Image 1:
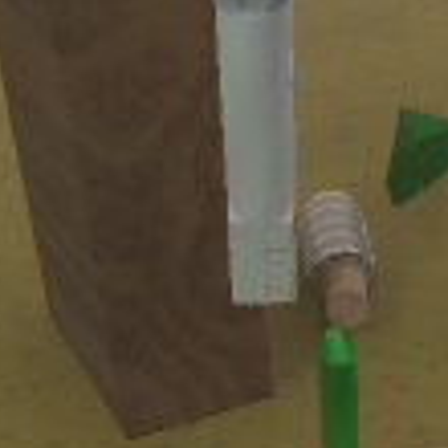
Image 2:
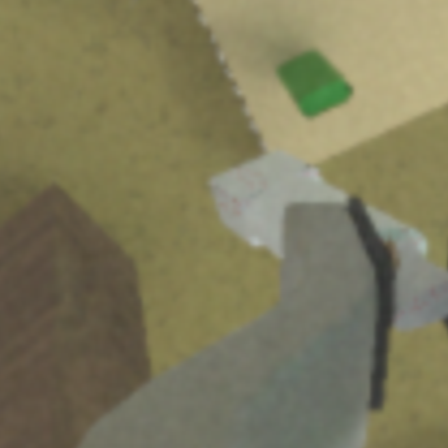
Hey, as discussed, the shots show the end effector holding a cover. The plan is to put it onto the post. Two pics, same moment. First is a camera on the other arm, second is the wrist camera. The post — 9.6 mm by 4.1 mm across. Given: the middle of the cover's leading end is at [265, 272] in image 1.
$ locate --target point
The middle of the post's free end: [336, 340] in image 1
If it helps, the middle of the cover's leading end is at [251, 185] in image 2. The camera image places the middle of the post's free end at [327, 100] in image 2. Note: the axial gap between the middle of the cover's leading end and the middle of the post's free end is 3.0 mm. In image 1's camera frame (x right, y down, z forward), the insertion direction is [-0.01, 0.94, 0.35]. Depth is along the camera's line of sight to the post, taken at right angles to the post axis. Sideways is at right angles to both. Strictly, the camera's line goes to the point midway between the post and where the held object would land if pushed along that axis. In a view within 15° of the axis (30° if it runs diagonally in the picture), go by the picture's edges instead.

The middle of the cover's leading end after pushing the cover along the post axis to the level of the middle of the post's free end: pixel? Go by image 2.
[248, 179]
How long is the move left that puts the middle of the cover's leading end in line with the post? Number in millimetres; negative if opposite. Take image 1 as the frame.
-8.7
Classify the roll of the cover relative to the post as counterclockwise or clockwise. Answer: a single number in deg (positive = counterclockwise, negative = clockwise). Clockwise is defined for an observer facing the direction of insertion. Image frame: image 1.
-8
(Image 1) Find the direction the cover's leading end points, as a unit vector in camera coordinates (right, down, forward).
[-0.07, 0.81, 0.59]
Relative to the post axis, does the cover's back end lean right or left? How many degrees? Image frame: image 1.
right, 1°
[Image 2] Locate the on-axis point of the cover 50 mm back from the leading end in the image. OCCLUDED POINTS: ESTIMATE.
[414, 288]
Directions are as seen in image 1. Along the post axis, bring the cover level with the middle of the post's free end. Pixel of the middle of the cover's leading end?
[266, 293]
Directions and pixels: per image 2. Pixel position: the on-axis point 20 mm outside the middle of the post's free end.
[356, 138]
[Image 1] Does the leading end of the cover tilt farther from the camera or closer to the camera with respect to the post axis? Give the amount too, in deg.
farther, 16°
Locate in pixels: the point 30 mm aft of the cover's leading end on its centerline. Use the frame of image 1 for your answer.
[256, 76]
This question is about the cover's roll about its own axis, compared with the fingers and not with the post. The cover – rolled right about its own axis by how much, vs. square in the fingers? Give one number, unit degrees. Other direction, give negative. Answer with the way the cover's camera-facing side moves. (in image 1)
19
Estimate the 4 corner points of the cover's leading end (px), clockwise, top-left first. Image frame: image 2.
[207, 179], [280, 147], [293, 191], [222, 223]
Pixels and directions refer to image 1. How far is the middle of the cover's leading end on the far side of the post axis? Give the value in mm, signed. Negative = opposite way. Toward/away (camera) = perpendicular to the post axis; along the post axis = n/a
16.5
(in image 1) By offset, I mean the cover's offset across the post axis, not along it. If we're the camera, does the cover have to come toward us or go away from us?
toward us
